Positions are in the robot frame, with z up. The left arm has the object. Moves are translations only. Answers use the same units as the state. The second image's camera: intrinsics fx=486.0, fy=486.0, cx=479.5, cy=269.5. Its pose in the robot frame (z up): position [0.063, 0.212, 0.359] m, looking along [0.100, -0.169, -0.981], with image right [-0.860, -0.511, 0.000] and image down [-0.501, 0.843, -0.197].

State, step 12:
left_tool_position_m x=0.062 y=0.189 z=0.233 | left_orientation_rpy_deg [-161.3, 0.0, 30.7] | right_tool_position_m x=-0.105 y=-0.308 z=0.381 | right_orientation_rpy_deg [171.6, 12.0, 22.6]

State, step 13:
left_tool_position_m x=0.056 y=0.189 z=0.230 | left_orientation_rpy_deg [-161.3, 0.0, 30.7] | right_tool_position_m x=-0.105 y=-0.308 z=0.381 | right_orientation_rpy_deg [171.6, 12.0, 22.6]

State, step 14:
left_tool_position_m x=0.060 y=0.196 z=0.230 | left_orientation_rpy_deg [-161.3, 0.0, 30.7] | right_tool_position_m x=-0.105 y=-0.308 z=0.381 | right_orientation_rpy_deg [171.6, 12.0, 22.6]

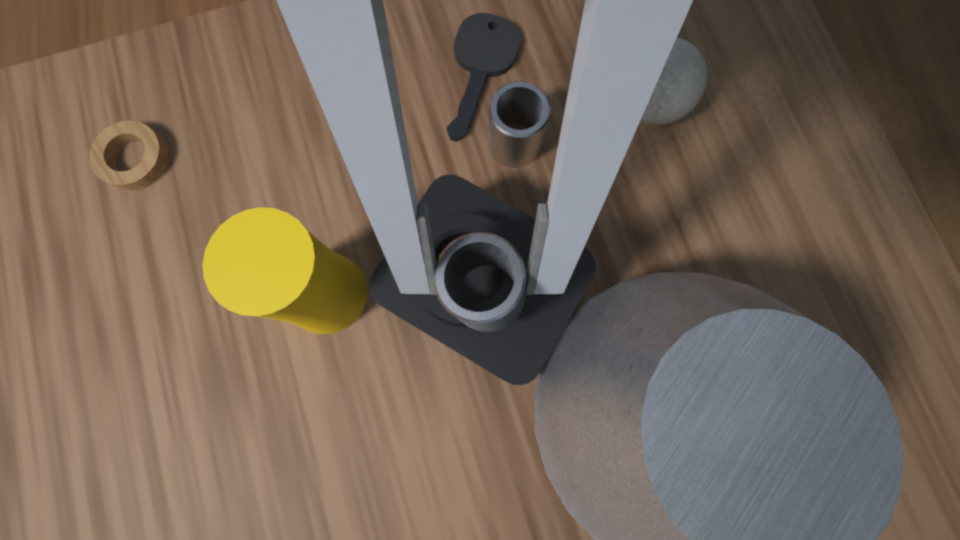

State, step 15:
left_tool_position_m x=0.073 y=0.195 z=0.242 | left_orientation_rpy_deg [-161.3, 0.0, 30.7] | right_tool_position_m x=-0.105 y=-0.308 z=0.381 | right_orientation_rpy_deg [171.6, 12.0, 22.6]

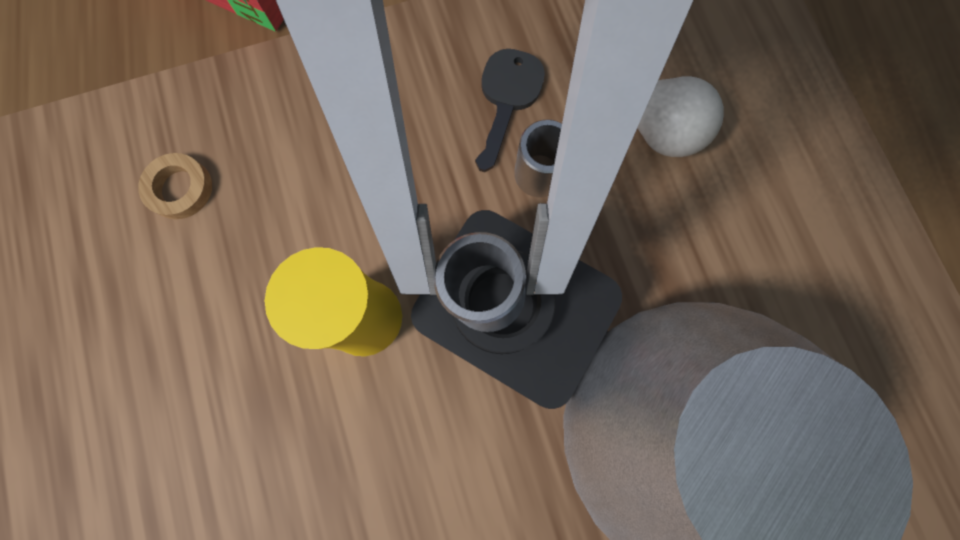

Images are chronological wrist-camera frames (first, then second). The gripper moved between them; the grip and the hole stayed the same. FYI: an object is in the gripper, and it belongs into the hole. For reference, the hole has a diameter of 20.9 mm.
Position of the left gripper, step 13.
x=0.056 y=0.189 z=0.230
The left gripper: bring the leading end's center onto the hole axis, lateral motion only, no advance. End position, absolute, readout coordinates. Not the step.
x=0.069 y=0.192 z=0.242
